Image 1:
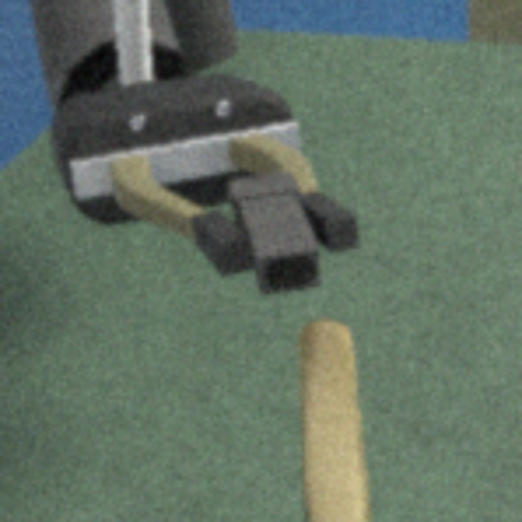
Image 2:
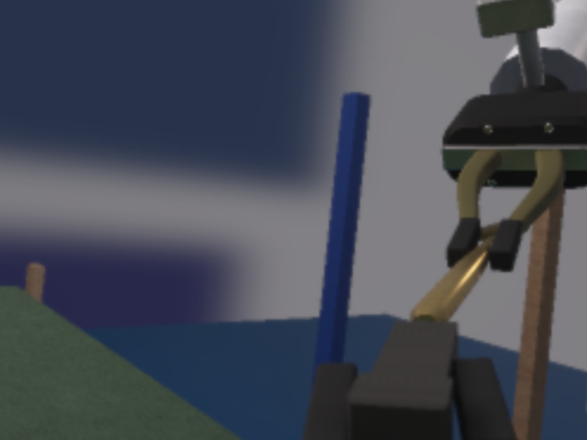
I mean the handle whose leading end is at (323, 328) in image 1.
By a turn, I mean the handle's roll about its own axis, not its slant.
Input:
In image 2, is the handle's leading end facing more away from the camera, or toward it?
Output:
Toward
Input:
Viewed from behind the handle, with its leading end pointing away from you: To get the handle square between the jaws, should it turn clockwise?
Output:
No
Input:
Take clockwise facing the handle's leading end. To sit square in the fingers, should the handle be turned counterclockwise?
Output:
No
